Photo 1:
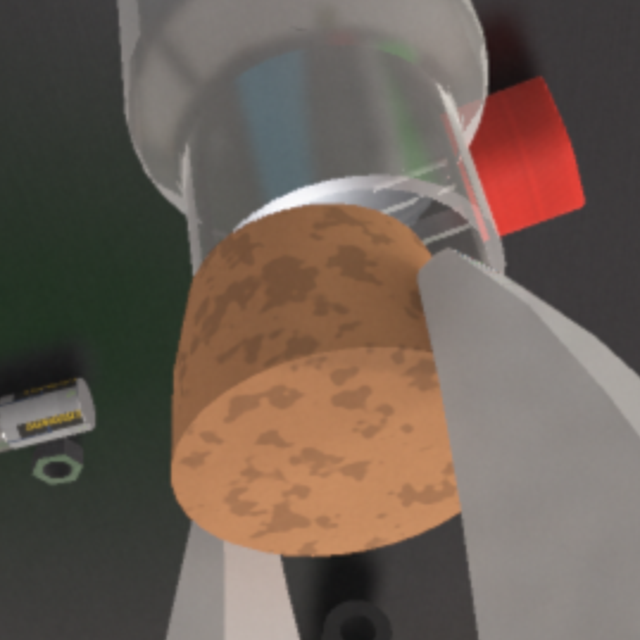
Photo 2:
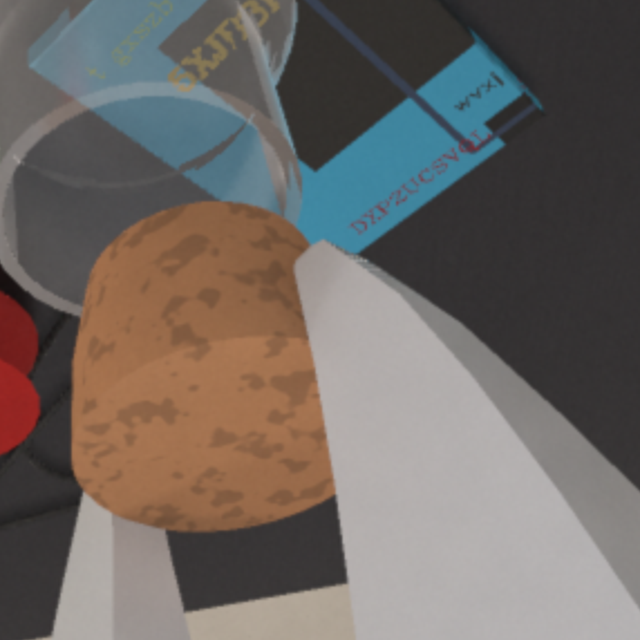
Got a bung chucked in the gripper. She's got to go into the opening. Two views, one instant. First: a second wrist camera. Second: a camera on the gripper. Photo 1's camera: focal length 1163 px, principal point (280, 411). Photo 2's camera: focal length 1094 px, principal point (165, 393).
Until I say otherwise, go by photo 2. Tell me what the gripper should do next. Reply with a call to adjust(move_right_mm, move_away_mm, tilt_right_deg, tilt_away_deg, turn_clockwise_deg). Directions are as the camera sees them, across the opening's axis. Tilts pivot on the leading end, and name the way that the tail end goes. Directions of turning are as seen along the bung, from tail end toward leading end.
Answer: adjust(-4.7, -7.3, 0, 0, 0)
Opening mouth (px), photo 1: (352, 296)
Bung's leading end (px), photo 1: (311, 297)
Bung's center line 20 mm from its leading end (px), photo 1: (341, 445)
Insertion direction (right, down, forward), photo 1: [-0.12, -0.78, 0.62]
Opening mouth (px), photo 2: (146, 215)
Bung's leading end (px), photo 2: (201, 289)
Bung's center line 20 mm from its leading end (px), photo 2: (229, 428)
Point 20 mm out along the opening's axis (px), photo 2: (168, 348)
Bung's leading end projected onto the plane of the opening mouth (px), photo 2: (194, 253)
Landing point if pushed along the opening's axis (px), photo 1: (304, 259)
